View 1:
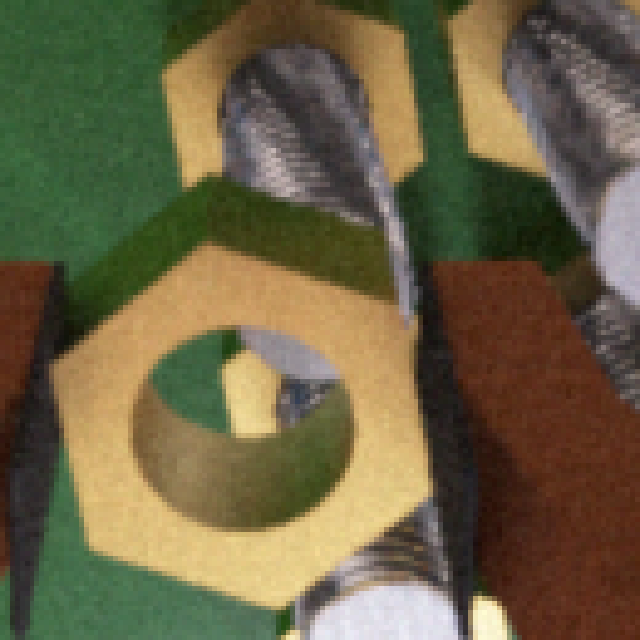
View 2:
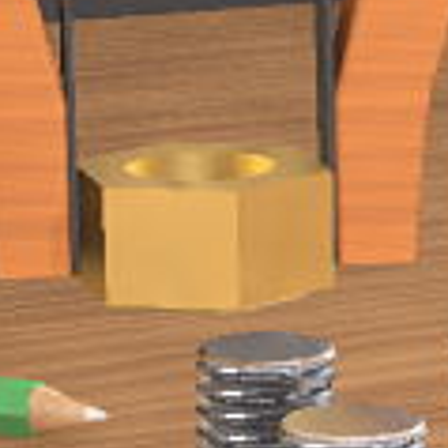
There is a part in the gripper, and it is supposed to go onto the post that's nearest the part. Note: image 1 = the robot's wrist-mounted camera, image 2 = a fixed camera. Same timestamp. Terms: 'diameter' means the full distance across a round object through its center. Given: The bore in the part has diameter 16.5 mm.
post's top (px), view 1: [322, 300]
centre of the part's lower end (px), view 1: [243, 341]
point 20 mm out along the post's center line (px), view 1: [342, 424]
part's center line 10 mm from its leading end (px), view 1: [243, 405]
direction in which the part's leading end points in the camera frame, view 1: [0.00, -0.21, 0.98]
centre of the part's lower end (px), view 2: [204, 285]
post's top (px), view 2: [266, 346]
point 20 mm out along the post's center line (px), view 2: [267, 172]
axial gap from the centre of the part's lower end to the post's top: 7 mm
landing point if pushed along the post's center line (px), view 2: [204, 347]
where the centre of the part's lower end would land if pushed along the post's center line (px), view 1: [240, 301]
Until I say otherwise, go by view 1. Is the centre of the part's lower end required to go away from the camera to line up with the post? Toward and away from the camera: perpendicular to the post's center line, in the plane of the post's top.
yes
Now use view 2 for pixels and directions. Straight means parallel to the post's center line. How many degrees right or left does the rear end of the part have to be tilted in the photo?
2° right.
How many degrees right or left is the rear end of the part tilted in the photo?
2° left.
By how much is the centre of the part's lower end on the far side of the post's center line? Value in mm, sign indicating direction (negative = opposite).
-1
